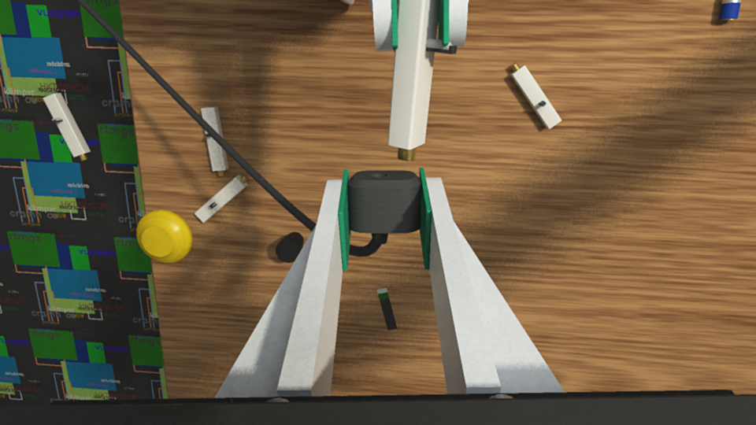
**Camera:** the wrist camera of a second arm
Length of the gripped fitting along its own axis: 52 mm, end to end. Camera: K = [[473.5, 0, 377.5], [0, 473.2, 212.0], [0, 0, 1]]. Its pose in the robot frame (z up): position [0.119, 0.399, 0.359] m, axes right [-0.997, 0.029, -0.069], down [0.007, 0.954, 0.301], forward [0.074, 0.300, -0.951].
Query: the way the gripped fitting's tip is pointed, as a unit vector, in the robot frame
[0.10, 0.99, -0.11]
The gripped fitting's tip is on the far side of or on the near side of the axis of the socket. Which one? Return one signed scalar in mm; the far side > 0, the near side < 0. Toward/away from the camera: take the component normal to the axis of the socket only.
1.8
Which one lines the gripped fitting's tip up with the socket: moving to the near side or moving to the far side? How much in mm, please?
1.8 mm to the near side
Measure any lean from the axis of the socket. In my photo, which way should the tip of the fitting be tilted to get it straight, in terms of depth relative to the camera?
Toward the camera
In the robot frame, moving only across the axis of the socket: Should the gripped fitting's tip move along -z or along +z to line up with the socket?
+z
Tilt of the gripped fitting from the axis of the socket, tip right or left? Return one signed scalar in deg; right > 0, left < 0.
-5
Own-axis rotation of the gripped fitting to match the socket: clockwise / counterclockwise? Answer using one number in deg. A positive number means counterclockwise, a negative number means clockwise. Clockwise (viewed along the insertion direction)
28
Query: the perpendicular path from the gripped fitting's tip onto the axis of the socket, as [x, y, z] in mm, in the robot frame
[8.0, -0.2, 2.2]
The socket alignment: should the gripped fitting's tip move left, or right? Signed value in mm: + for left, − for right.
8.0
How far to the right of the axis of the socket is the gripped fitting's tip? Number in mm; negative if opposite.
8.0
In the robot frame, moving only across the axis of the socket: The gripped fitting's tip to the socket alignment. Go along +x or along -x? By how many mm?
8.0 mm +x
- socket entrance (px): (379, 175)
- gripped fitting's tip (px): (405, 158)
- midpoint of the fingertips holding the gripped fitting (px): (419, 48)
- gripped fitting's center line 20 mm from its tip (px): (411, 92)
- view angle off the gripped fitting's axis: 73°
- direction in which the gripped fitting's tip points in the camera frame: [-0.07, 0.91, 0.41]
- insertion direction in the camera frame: [0.01, 0.96, 0.29]
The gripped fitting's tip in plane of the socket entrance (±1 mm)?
no
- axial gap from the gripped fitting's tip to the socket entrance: 4.8 mm
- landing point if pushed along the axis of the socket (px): (405, 173)
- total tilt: 9°
